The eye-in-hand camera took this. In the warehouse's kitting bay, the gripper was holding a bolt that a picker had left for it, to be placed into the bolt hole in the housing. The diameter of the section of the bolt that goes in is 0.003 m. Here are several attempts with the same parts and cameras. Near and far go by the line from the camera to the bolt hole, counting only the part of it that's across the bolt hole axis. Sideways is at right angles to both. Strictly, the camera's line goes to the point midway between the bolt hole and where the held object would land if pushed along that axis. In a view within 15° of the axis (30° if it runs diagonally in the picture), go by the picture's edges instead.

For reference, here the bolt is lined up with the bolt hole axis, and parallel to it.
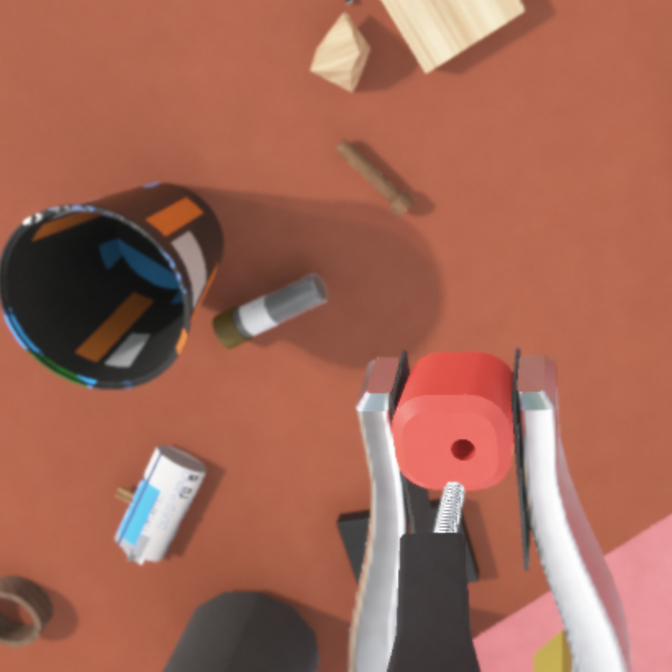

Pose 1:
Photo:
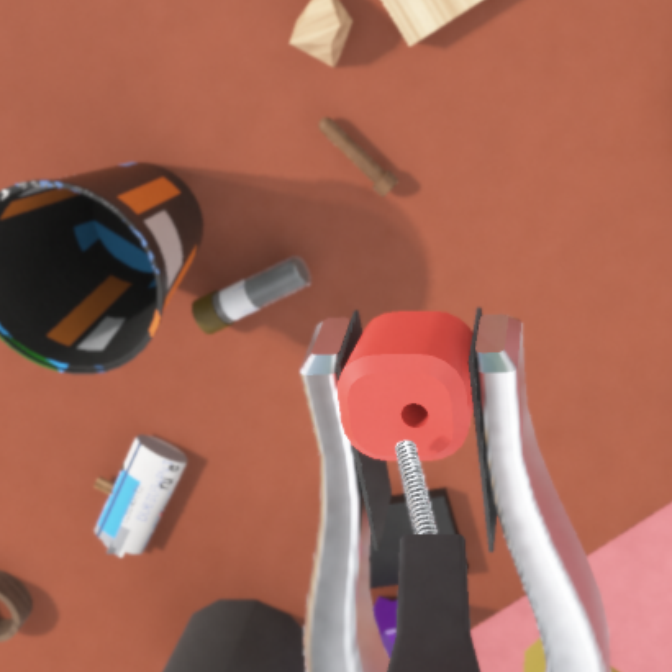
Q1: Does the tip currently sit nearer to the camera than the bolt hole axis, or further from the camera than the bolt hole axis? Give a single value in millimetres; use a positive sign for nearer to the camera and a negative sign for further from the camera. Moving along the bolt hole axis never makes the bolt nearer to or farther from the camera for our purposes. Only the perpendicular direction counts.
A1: -3.5

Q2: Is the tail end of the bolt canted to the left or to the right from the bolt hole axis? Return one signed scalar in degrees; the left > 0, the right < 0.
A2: -24

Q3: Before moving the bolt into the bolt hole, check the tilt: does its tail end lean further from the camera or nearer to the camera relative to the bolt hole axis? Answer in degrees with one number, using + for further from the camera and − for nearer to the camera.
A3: +14

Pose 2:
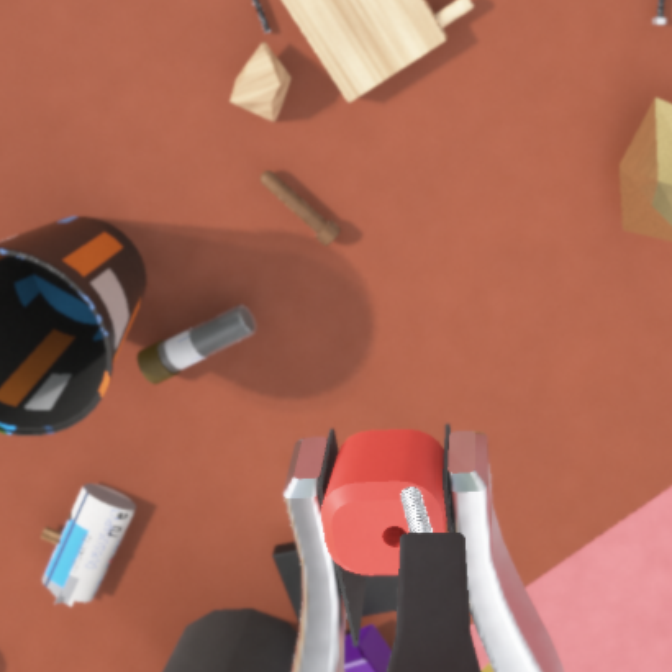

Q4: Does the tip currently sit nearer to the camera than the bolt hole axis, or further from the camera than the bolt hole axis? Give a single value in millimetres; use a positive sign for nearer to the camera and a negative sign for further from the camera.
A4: +9.5

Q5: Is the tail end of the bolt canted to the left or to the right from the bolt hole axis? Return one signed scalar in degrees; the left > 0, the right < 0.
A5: -13

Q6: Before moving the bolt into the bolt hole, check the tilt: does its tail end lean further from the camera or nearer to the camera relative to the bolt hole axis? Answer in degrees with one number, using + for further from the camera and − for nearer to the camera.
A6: -4

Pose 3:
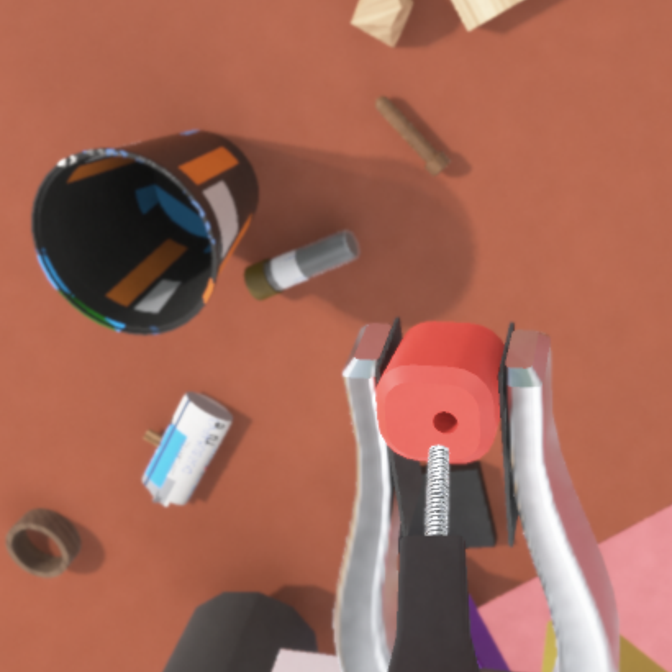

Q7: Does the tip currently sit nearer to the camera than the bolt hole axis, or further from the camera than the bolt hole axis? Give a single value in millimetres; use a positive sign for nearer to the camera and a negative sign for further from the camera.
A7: +2.4

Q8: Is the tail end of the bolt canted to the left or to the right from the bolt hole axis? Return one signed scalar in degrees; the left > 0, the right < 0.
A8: -14

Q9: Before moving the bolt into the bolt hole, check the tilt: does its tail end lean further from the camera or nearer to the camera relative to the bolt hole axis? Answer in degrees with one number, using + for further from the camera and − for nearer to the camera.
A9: +11

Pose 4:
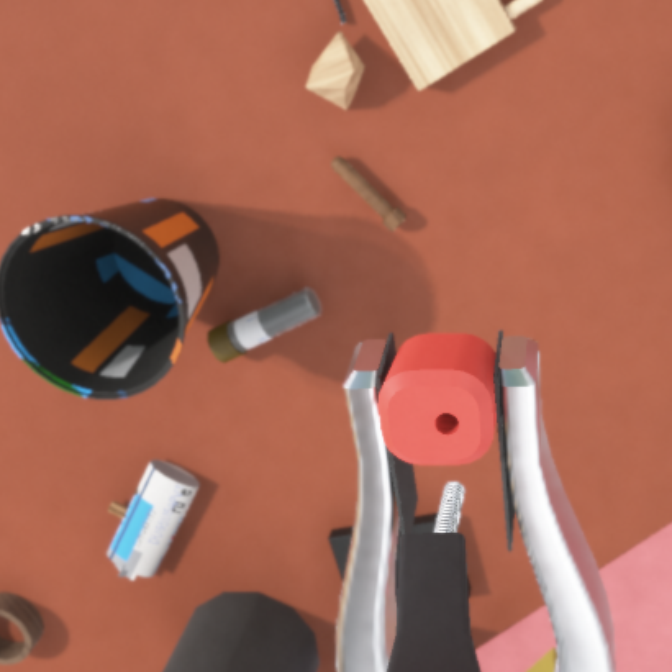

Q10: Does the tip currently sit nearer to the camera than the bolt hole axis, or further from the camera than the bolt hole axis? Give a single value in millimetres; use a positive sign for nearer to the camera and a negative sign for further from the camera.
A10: -1.3

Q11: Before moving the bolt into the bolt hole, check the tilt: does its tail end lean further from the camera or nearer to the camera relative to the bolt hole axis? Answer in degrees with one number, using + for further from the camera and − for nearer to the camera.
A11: +2

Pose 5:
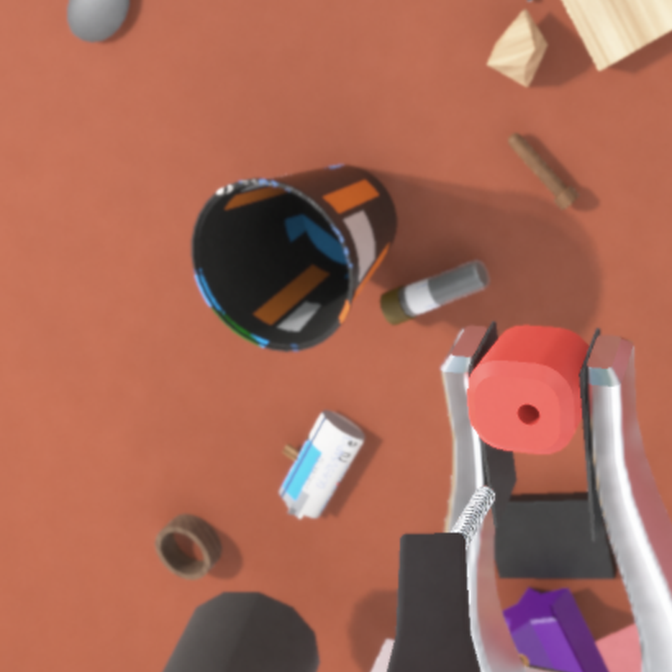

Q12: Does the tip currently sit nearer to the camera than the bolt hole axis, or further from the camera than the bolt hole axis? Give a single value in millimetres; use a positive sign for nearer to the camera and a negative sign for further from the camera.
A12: +0.8

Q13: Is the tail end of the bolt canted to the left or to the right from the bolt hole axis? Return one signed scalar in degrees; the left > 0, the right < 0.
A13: 0

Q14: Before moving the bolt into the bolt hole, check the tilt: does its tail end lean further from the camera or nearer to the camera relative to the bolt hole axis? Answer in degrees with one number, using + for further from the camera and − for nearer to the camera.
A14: 0

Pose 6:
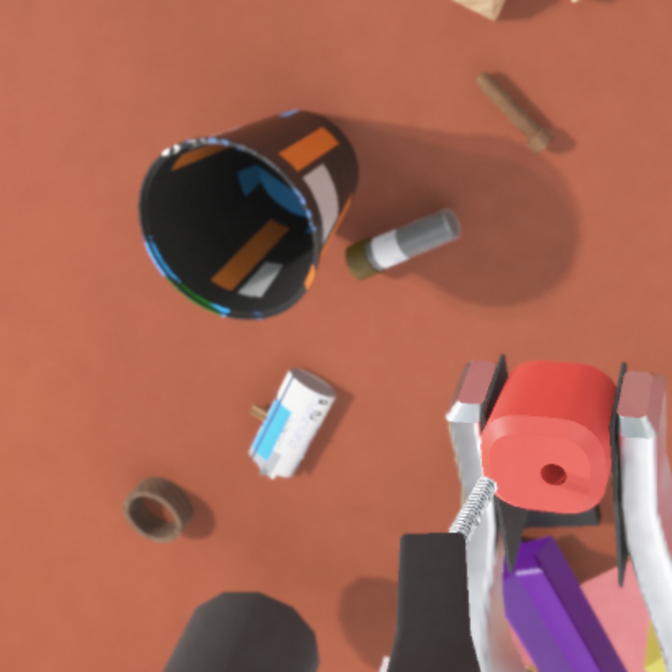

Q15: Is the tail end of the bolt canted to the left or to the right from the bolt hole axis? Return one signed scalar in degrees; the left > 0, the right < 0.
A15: +4

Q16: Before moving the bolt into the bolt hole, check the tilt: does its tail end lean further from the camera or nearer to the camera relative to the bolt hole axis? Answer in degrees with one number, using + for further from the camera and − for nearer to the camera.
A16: -1

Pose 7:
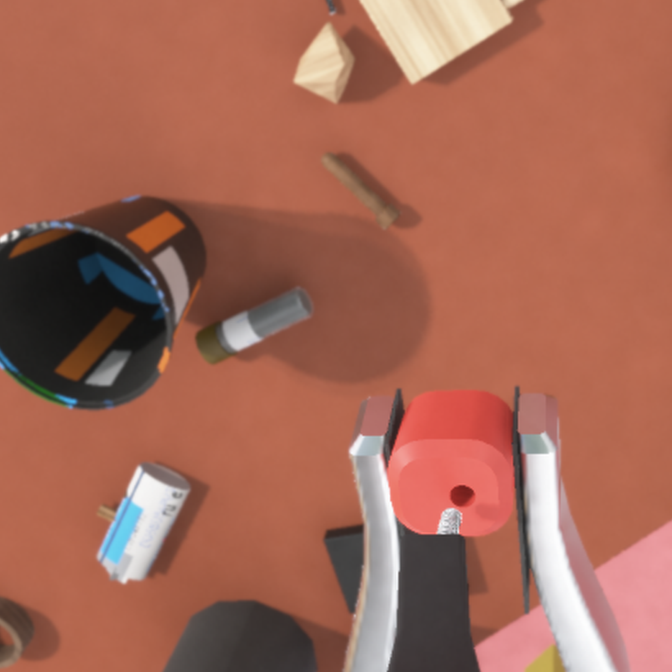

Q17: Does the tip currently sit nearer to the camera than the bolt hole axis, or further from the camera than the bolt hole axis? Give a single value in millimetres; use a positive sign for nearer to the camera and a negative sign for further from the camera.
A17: -1.7

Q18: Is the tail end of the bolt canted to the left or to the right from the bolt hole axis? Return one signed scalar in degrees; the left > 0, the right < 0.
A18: +2

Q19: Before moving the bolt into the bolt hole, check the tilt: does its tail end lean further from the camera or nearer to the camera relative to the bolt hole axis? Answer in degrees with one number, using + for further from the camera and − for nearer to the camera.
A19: -11
